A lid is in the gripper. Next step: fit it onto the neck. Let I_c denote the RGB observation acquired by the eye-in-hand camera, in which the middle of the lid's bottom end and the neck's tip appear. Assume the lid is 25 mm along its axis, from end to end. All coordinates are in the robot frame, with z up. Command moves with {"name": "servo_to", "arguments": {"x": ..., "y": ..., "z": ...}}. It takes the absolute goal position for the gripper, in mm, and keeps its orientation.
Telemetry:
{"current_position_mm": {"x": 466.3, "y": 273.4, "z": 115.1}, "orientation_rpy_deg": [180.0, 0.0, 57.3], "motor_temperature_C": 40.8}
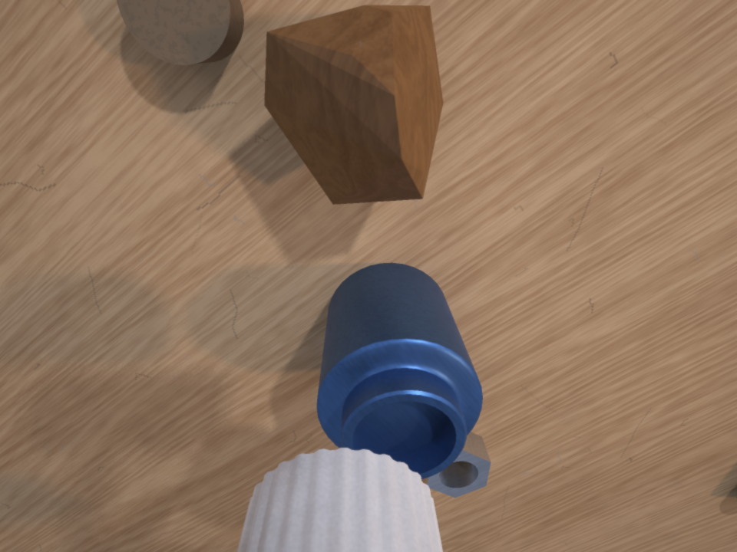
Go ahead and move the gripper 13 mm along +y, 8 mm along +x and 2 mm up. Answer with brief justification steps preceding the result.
Now at {"x": 466.3, "y": 273.4, "z": 115.1}
Move by {"x": 8.0, "y": 13.0, "z": 2.0}
x: 466.3 + 8.0 = 474.3
y: 273.4 + 13.0 = 286.4
z: 115.1 + 2.0 = 117.1
So: {"name": "servo_to", "arguments": {"x": 474.3, "y": 286.4, "z": 117.1}}
